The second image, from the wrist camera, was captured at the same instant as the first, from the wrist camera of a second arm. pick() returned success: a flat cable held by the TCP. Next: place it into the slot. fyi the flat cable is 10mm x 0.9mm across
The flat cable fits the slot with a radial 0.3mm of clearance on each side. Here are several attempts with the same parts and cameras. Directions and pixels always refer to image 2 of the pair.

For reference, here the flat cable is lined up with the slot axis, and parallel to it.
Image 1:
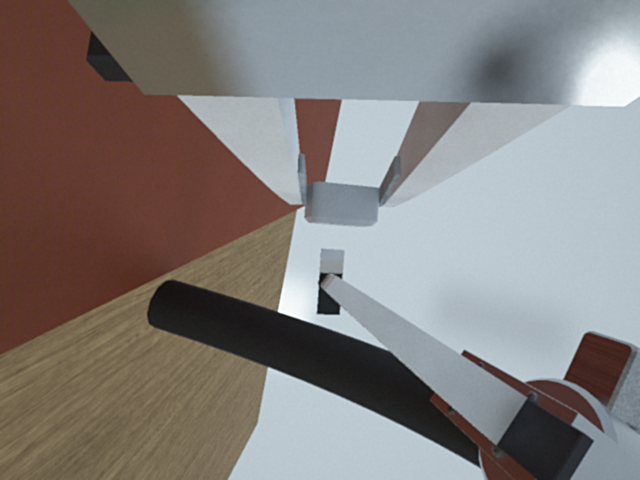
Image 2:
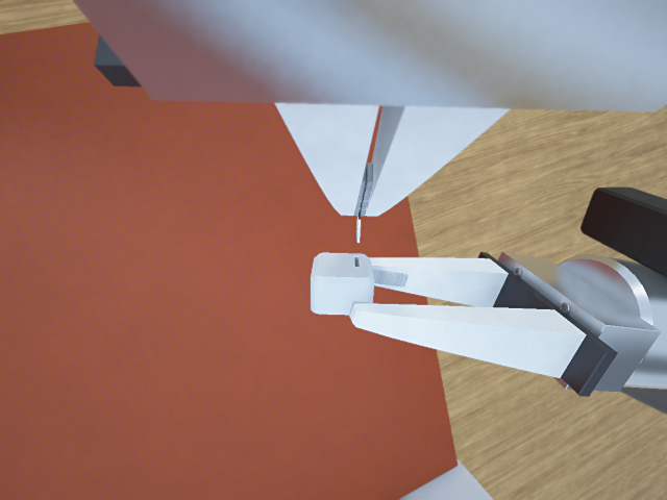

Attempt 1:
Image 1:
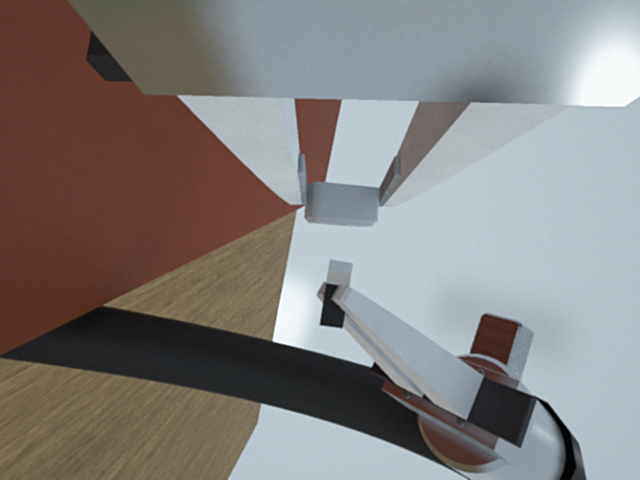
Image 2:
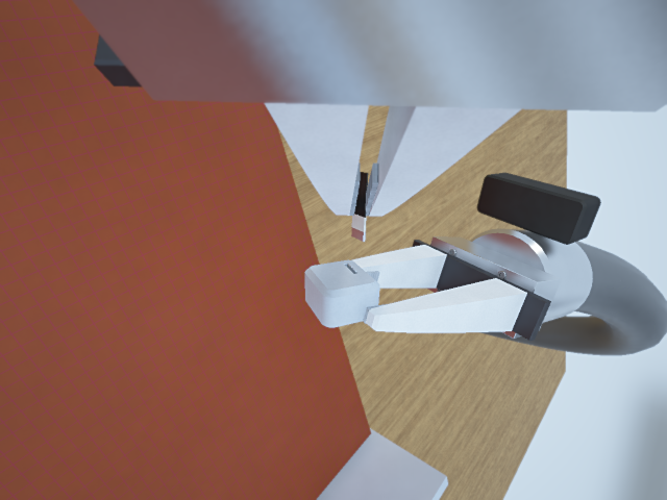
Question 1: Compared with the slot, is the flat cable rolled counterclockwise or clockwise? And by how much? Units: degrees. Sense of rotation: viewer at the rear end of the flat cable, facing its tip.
counterclockwise, 2.3°
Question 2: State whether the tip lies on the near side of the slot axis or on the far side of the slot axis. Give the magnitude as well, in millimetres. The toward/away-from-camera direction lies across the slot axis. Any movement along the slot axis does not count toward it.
near side, 3 mm
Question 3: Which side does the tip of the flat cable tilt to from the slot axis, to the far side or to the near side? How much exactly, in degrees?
near side, 6.7°

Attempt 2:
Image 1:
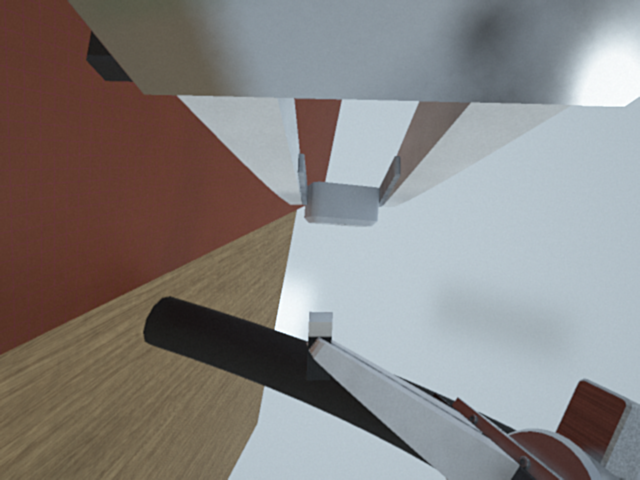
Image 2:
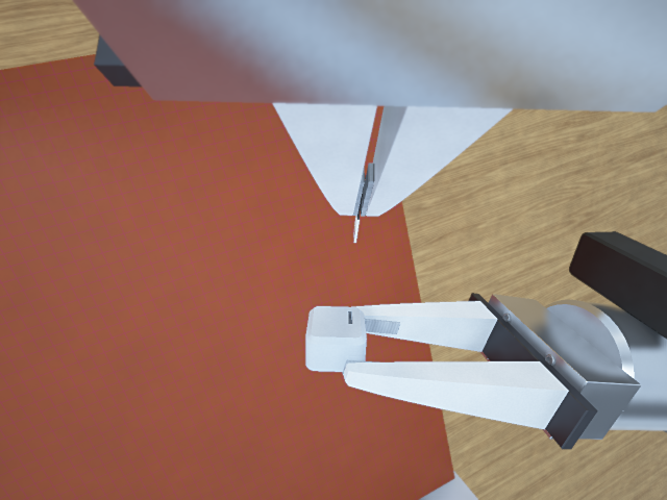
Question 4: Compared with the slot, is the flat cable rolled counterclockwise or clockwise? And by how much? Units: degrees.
0.0°
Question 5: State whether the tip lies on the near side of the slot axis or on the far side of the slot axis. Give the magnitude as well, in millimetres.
far side, 3 mm
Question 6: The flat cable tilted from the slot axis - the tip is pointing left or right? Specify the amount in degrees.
left, 5.2°
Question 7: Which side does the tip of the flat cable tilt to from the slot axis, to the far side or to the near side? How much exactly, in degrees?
far side, 0.1°

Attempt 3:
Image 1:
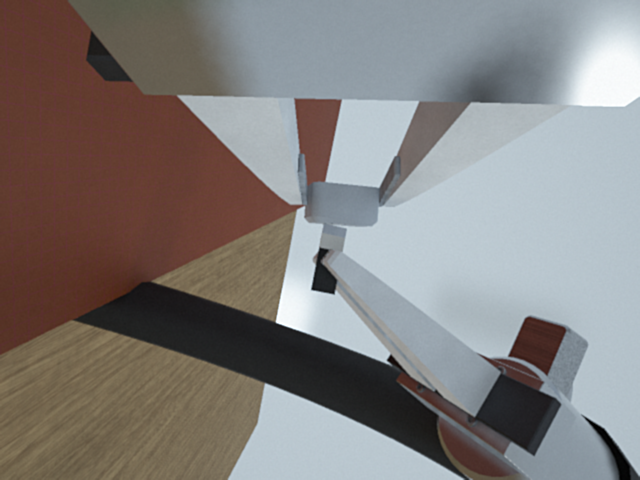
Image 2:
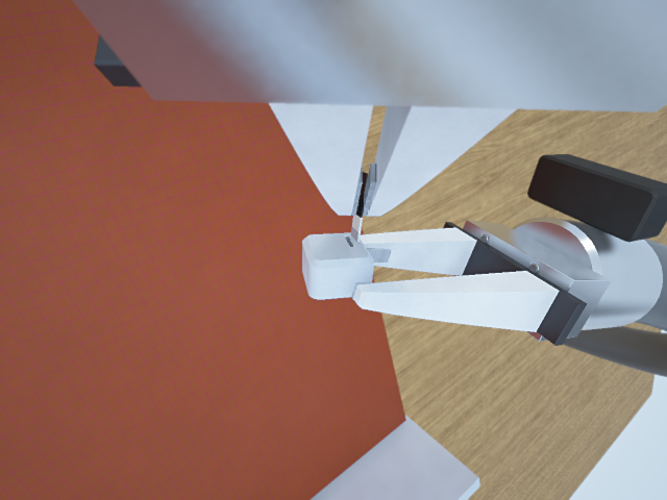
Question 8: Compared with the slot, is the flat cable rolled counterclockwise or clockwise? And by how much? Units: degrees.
counterclockwise, 0.6°
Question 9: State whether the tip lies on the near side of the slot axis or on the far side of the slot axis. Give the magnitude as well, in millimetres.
far side, 1 mm
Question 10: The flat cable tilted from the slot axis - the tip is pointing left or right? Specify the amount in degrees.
left, 3.6°
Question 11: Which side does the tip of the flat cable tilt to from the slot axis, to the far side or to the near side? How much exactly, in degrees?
near side, 9.7°

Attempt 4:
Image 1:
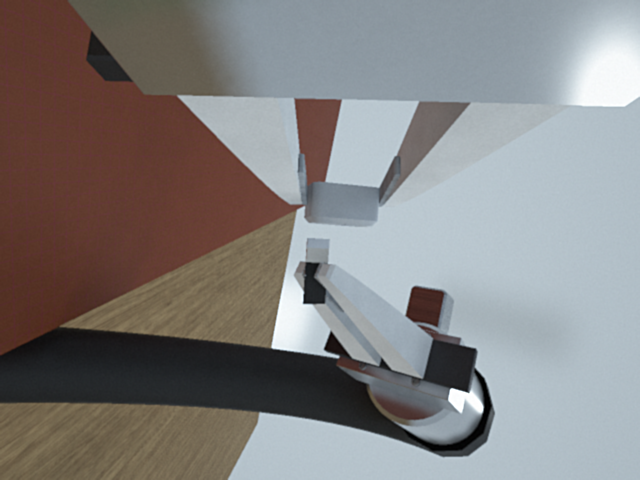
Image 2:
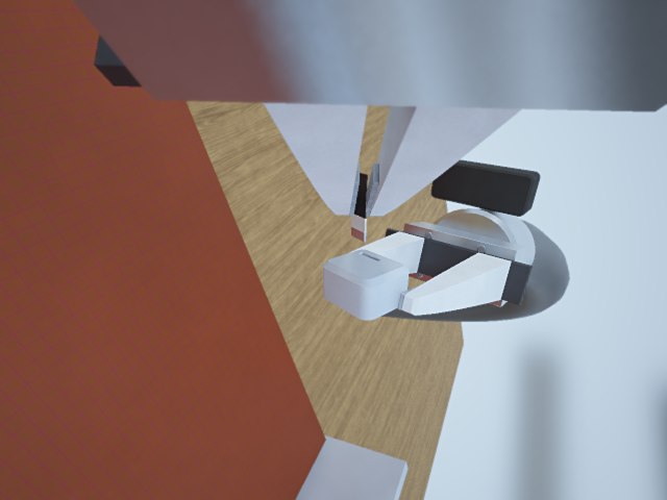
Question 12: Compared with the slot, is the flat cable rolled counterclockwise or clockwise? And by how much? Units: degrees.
clockwise, 10.7°
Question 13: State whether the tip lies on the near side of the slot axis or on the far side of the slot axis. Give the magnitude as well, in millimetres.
far side, 4 mm
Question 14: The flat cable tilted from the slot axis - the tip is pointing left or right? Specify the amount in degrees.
0.0°
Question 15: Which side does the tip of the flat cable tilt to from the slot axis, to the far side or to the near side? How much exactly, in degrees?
0.0°

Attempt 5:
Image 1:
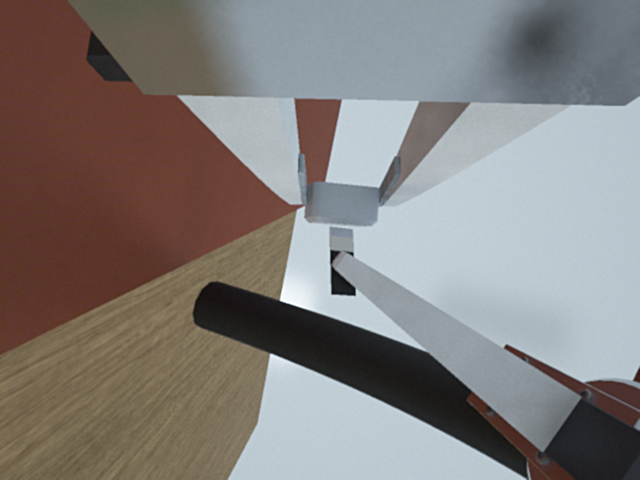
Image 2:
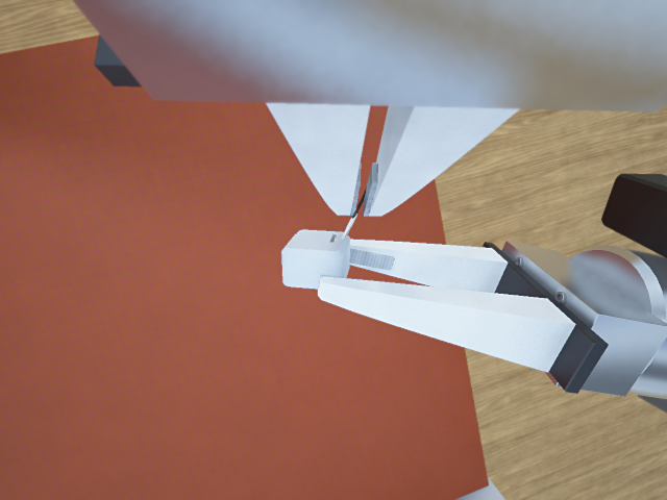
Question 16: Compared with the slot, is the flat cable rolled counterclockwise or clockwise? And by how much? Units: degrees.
clockwise, 5.7°
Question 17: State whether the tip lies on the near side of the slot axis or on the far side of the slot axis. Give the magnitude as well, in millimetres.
near side, 2 mm
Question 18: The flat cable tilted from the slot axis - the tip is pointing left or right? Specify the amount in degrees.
left, 23.0°
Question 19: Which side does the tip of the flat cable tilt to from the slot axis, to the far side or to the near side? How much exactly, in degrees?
far side, 3.3°
